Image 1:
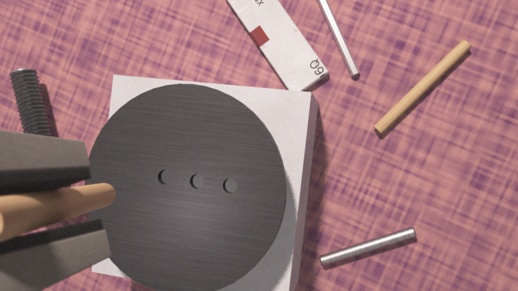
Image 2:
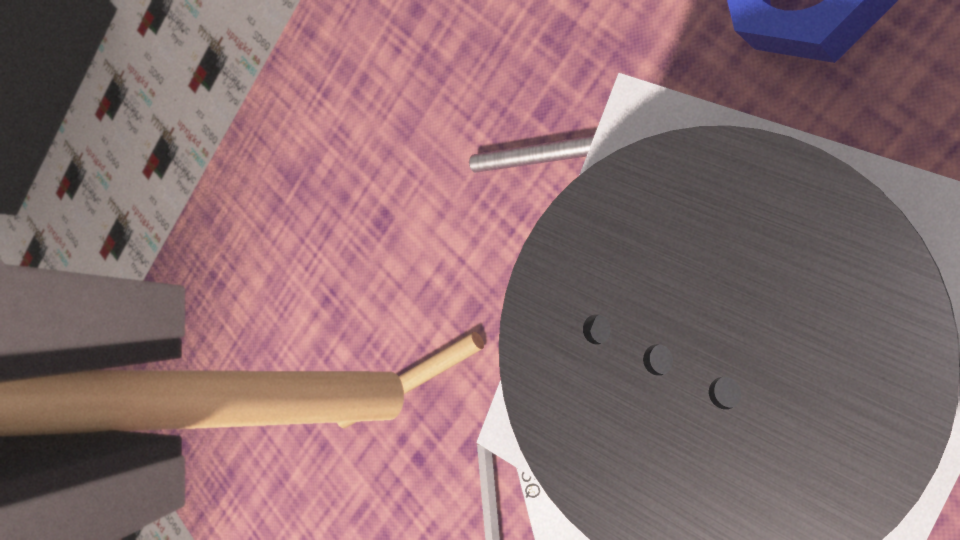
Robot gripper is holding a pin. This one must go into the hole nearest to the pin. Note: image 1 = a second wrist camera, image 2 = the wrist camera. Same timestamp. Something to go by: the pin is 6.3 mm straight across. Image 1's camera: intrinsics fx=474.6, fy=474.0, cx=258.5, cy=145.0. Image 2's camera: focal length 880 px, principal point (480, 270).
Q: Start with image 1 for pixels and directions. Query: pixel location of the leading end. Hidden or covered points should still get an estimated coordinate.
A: (103, 194)
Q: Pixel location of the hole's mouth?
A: (196, 181)
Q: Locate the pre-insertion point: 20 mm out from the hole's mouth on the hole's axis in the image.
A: (180, 184)
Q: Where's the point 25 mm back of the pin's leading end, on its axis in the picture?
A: (74, 201)
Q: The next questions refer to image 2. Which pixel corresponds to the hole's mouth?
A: (657, 359)
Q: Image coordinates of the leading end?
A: (389, 395)
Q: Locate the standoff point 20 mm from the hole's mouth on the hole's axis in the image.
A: (621, 365)
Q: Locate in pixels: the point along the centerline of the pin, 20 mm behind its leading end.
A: (250, 398)
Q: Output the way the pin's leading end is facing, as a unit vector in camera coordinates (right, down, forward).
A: [0.73, 0.08, 0.67]
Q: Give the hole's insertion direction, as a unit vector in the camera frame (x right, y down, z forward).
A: [0.53, 0.03, 0.85]
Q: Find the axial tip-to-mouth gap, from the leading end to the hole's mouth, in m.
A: 0.0878 m
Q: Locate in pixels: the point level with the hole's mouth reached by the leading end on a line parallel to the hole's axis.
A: (640, 359)
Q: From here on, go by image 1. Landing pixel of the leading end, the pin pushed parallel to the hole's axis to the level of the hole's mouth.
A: (204, 178)
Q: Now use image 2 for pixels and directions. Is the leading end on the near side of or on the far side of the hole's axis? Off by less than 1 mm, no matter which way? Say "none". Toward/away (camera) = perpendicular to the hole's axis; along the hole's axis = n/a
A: Far side
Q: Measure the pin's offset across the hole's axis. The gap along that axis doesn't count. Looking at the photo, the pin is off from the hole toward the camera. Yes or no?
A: No
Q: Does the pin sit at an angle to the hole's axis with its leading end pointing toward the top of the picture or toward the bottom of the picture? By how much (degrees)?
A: Down, 5.6 degrees
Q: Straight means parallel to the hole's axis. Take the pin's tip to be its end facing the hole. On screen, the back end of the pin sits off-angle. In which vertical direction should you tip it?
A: Down
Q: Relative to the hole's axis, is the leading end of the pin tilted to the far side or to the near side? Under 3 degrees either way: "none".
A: Near side
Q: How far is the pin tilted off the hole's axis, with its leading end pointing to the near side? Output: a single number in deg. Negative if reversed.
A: +14.6
